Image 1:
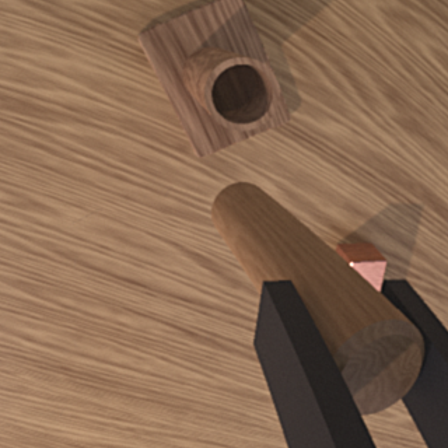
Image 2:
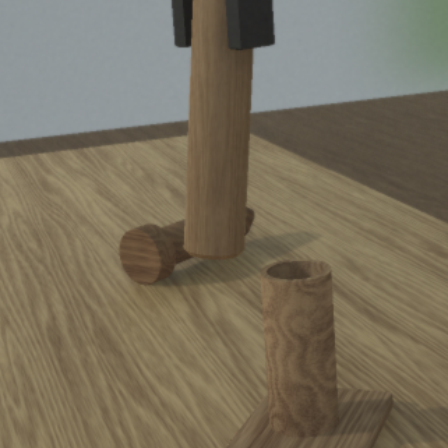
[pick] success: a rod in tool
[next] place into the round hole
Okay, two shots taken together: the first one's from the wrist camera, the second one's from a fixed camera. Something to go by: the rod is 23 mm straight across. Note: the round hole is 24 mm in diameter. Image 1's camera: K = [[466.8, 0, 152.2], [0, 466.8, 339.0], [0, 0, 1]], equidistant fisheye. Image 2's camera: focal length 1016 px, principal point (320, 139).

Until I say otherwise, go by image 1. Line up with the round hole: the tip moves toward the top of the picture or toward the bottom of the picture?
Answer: up
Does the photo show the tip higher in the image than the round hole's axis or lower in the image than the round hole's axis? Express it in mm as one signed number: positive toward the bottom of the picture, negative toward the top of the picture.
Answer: 41.3
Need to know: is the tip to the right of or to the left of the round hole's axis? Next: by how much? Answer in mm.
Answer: left, 2.2 mm
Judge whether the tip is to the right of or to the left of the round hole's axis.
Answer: left
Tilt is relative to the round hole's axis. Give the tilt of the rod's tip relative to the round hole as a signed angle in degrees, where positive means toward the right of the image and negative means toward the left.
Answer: -2.2°
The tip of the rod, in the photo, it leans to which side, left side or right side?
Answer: left
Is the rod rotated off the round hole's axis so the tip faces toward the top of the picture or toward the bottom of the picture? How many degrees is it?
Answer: down, 6.4 degrees
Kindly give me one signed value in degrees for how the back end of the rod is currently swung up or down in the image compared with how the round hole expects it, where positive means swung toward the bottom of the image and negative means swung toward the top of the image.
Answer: -6.4°
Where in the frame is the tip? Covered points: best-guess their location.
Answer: (239, 210)
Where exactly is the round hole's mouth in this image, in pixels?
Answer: (242, 94)
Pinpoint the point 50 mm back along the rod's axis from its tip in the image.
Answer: (286, 262)
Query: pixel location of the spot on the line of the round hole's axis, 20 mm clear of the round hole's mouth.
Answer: (256, 103)
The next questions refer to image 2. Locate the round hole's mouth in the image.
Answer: (295, 269)
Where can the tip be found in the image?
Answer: (214, 253)
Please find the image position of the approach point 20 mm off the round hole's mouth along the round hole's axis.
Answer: (293, 223)
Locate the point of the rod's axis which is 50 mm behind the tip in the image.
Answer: (219, 122)
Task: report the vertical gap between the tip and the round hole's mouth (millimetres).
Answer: 17.7 mm
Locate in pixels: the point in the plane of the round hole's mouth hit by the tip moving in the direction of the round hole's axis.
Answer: (217, 297)
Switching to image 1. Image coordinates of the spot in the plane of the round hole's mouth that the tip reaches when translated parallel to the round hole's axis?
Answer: (230, 193)
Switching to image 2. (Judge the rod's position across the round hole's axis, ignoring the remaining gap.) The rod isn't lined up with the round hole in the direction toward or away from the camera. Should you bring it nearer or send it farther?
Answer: Farther
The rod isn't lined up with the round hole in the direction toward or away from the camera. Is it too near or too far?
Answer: Too near
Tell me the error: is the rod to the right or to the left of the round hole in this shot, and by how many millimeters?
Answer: To the left, 31.7 millimeters
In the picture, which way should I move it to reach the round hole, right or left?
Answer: right
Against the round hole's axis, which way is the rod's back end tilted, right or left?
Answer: right
